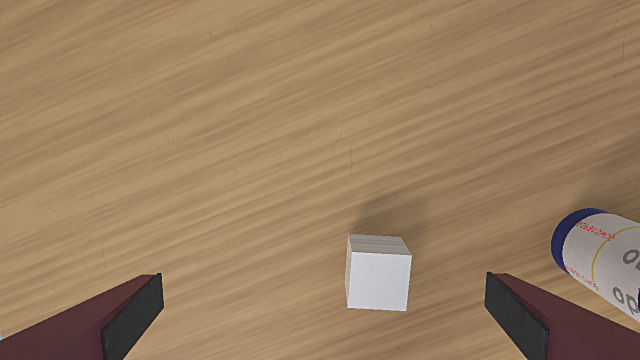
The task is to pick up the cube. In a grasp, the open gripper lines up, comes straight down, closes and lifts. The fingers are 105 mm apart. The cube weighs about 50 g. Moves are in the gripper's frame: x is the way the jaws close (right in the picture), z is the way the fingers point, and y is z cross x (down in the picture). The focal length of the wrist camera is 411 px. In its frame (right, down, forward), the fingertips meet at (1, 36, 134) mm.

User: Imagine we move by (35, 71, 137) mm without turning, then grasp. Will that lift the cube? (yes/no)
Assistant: yes

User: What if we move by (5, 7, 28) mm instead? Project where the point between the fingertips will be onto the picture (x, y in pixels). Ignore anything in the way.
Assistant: (336, 276)

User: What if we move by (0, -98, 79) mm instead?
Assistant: (322, 21)

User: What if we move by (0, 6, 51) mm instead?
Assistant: (323, 252)

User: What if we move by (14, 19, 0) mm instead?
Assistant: (365, 342)

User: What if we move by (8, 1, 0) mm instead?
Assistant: (349, 291)

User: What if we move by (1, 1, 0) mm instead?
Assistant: (326, 292)

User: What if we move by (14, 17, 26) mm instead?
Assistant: (359, 302)
